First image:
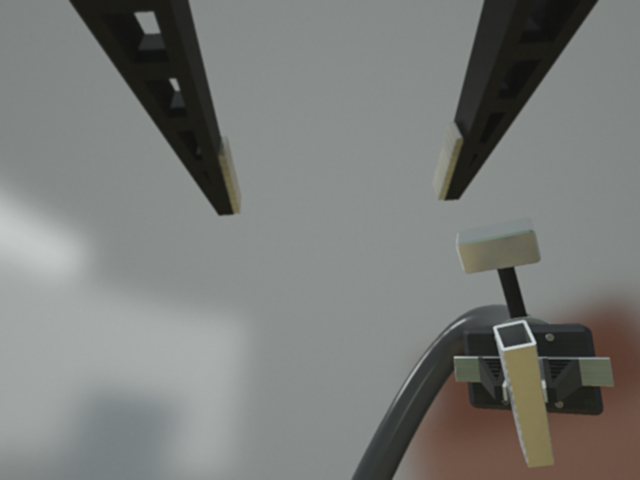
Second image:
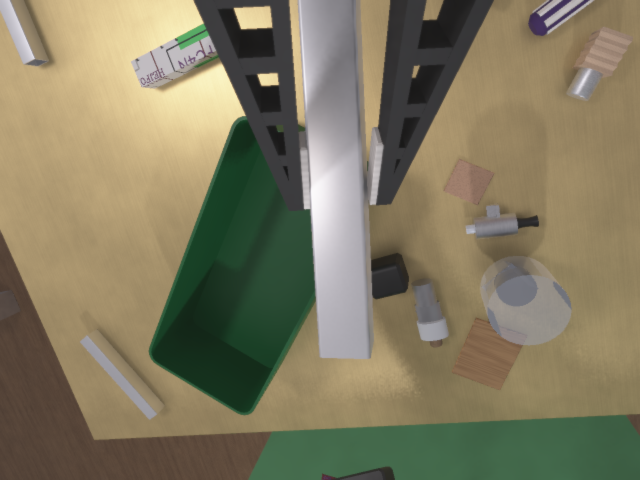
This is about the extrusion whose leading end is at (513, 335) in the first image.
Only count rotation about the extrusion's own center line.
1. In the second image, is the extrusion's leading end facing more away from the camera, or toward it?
Away
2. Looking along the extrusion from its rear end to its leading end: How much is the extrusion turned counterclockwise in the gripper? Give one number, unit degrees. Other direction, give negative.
-14
